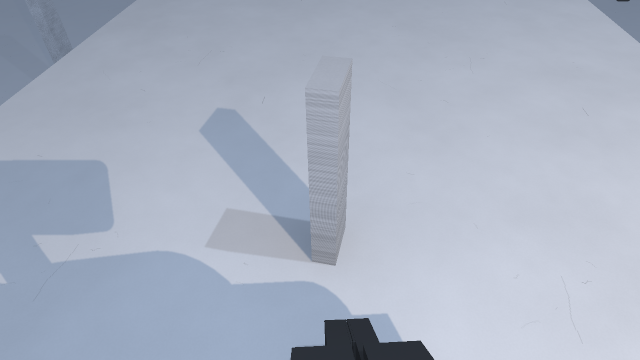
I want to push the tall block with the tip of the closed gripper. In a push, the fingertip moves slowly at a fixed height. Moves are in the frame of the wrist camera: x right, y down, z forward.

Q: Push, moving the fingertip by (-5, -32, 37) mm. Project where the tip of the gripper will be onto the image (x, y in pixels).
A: (332, 235)

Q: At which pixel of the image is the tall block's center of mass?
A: (329, 172)

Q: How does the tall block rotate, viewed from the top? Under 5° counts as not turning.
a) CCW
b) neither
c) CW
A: b
